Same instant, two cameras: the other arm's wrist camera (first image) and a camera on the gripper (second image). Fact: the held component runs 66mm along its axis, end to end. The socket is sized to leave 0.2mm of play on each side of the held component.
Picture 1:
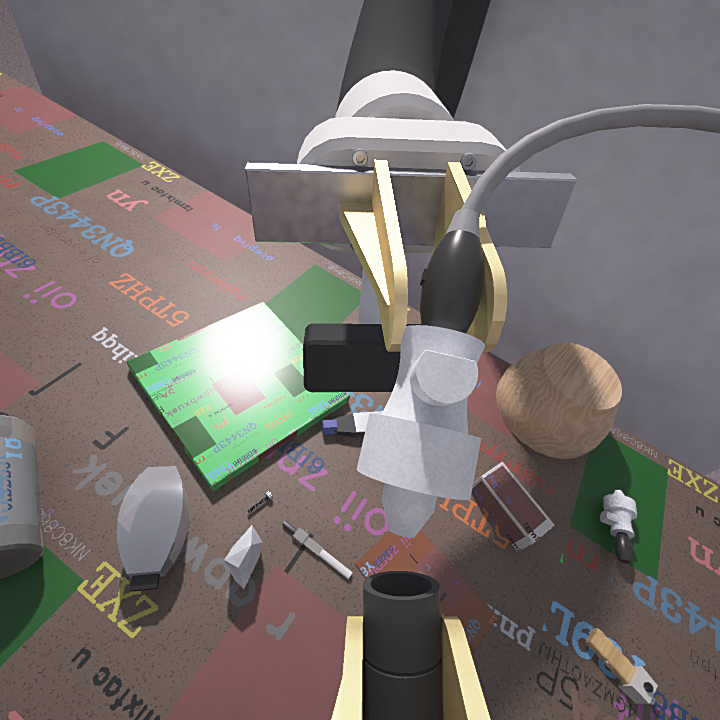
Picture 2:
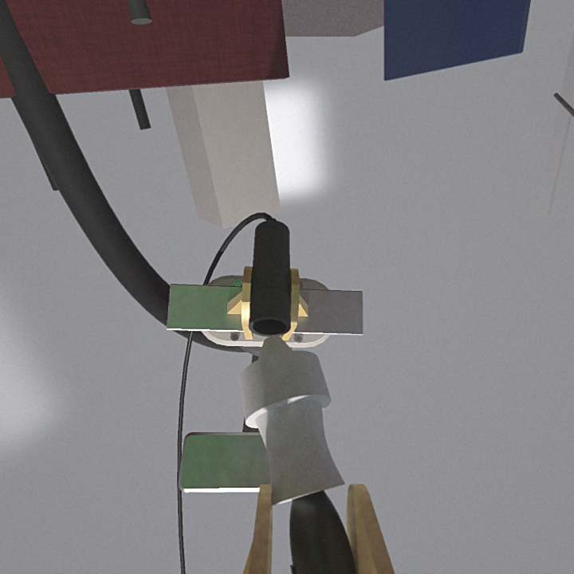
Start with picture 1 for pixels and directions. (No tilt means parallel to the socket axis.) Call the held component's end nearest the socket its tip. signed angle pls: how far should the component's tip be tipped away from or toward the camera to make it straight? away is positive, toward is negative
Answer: +2°
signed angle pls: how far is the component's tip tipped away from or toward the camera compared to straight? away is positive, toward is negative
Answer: -2°
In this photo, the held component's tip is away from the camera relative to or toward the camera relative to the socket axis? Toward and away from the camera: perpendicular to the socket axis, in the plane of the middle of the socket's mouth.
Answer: away
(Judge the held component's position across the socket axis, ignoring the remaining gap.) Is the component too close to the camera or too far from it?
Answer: Too far
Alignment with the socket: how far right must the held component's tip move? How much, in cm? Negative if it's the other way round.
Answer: 0.0
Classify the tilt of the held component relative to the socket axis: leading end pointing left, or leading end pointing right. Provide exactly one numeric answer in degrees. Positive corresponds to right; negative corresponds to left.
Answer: -13
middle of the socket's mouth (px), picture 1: (401, 584)
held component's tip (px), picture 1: (401, 533)
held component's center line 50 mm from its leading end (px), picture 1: (448, 305)
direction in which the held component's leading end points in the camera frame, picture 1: [-0.23, 0.96, -0.16]
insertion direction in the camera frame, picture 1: [0.00, 0.99, -0.16]
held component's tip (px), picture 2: (272, 339)
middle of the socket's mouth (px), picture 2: (269, 327)
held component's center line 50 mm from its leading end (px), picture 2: (317, 534)
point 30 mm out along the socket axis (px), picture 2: (267, 420)
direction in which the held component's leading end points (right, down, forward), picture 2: [-0.24, -0.80, 0.55]
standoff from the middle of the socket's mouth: 0.8 cm
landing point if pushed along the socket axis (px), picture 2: (272, 318)
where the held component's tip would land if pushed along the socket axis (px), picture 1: (402, 572)
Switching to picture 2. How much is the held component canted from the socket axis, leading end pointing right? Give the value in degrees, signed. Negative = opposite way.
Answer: -13
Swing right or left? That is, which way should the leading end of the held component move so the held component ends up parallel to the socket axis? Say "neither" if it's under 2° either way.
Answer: right
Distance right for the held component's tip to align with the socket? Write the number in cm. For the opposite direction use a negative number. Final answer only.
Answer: -0.1
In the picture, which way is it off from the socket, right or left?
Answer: right
